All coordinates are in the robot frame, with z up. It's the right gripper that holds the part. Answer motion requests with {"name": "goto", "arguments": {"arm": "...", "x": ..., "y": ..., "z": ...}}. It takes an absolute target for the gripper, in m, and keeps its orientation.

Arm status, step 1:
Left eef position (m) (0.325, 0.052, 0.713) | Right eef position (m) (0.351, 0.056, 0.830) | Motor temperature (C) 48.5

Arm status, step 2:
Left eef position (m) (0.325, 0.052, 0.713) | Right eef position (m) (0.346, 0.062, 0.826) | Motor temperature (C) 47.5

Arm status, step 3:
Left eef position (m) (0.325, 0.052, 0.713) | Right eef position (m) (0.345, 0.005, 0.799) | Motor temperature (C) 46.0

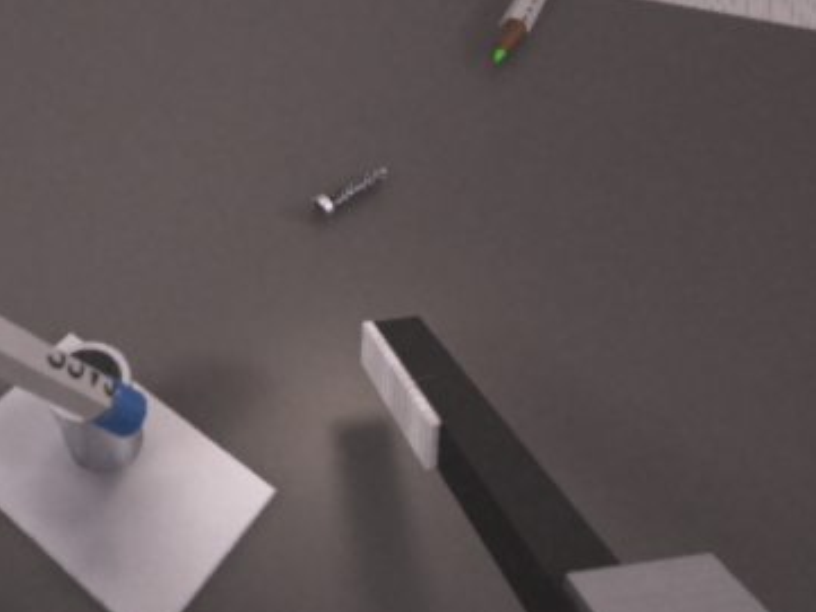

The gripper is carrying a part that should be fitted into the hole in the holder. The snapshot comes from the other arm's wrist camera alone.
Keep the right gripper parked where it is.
{"name": "goto", "arguments": {"arm": "right", "x": 0.345, "y": 0.005, "z": 0.799}}

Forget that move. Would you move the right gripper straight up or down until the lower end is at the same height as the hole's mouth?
{"name": "goto", "arguments": {"arm": "right", "x": 0.345, "y": 0.005, "z": 0.793}}
